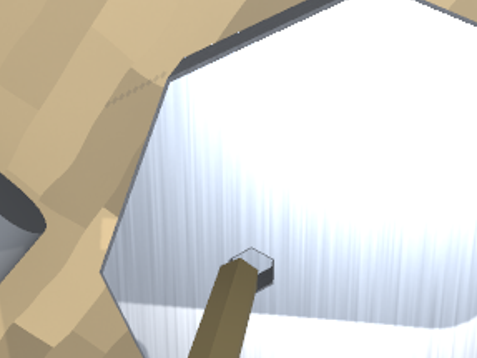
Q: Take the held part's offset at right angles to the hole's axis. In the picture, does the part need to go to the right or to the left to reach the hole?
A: It needs to go to the right.
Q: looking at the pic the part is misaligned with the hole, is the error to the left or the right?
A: to the left
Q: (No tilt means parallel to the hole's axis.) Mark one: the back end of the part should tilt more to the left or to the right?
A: right
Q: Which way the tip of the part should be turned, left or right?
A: It should be turned to the left.
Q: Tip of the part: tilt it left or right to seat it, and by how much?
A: Left by 4°
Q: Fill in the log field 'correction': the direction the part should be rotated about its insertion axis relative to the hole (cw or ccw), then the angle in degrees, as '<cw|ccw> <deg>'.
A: ccw 5
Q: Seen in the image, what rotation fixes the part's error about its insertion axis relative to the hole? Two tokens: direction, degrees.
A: anticlockwise 5
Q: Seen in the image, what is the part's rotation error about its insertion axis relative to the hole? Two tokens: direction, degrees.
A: clockwise 5
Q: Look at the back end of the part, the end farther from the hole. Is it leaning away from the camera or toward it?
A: Away
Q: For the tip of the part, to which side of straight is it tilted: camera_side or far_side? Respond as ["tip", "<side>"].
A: ["tip", "camera_side"]
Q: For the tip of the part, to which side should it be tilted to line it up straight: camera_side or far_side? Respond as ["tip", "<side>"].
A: ["tip", "far_side"]
